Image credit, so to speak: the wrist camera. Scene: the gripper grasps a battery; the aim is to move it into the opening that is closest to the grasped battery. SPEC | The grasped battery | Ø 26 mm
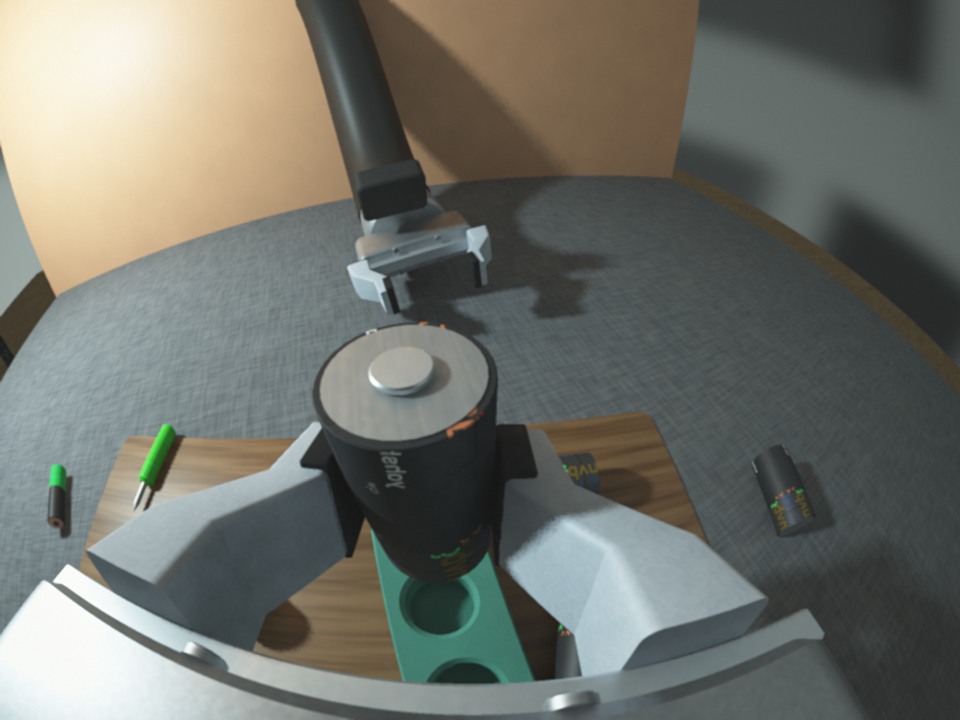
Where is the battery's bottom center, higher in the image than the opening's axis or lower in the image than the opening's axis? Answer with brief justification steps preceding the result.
Bottom at x=436, y=532, opening at x=439, y=601
Gap along the axis ≈ 69.4 mm
Pushed straight in, it lands at x=450, y=592
Its miss has a component of 9.4 px toward the top of the picture
Scale that way ≈ 2.35 px/mm
Offset = 9.4 / 2.35 = 4.0 mm
Answer: Higher
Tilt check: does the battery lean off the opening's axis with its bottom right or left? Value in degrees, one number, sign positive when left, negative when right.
-1
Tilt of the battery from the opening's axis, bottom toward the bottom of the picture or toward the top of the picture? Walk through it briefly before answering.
Bottom at x=436, y=532
50 mm back along its center line: x=402, y=373
If it were straight, that would be at x=407, y=389
The difference has a component of 16.8 px toward the top of the picture
At about 5.52 px/mm, that's 16.8 / 5.52 = 3.0 mm
Its back end leans asin(3.0 / 50) = 3° that way, so its bottom points toward the bottom of the picture
Answer: Down
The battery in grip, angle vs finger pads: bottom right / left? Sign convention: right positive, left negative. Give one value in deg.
+2
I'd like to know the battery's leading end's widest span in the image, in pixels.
109
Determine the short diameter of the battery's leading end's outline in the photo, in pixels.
96
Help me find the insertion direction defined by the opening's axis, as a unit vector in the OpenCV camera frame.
[-0.03, 0.74, 0.67]
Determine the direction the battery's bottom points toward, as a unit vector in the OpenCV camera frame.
[0.00, 0.78, 0.62]
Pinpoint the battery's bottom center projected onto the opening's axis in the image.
x=416, y=546
